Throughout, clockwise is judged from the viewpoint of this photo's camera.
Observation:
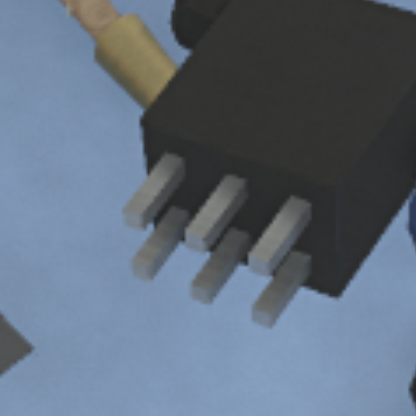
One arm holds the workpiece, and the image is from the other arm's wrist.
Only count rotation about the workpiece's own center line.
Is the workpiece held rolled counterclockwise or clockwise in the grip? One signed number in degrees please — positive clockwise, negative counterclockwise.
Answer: -14
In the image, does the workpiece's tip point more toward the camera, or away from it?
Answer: toward
